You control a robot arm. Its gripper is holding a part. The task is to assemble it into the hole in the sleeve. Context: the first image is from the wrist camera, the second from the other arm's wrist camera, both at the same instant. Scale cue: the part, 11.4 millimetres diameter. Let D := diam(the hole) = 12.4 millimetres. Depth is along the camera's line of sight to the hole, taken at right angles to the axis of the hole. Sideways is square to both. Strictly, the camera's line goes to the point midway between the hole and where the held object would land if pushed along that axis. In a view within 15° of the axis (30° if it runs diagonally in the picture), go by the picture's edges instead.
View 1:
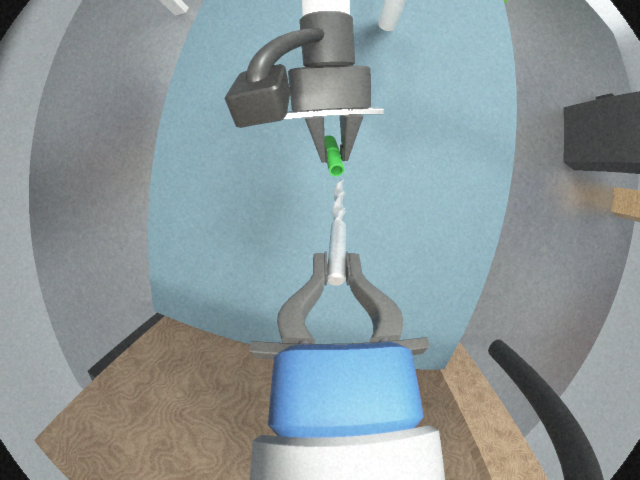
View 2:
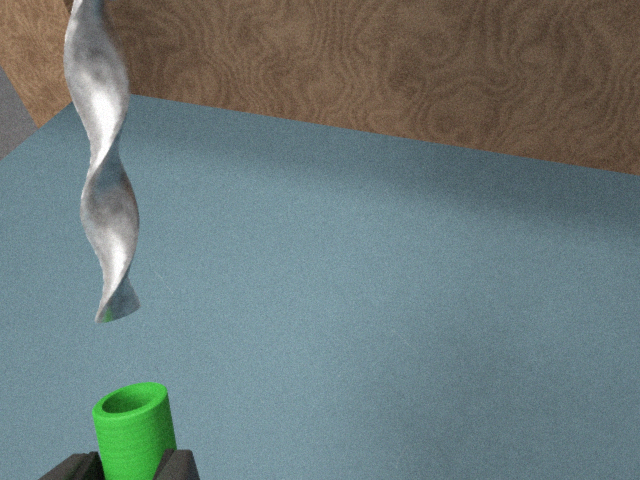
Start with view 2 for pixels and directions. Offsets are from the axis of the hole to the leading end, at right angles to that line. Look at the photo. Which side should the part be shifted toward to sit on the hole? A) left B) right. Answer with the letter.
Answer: A

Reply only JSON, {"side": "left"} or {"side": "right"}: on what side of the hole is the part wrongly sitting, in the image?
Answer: {"side": "right"}

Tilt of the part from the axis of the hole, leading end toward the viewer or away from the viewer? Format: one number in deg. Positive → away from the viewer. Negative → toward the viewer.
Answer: +14

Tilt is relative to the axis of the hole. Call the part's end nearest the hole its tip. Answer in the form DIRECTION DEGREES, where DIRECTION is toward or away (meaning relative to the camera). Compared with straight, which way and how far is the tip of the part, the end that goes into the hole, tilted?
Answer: away 14

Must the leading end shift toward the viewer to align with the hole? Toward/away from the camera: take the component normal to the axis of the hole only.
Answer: yes

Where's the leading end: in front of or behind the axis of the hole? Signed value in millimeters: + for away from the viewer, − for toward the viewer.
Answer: +1

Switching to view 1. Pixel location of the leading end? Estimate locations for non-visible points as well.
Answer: (340,183)

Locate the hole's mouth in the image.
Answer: (336,170)

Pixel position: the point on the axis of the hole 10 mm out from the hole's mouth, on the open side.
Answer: (338,176)

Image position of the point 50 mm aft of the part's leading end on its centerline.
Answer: (339,213)

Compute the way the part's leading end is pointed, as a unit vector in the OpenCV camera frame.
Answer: [0.09, -0.67, 0.73]

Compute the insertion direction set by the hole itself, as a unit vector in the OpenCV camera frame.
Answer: [-0.11, -0.79, 0.61]

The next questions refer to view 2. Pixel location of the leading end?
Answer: (118,312)

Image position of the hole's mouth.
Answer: (130,398)

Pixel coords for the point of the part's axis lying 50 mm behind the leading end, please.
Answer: (99,85)

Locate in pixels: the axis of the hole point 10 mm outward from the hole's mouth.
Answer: (123,359)

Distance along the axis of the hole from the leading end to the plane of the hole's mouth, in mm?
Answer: 21 mm

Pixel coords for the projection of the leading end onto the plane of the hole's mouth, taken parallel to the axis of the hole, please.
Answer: (133,395)

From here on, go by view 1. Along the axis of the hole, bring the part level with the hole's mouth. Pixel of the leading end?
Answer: (336,171)
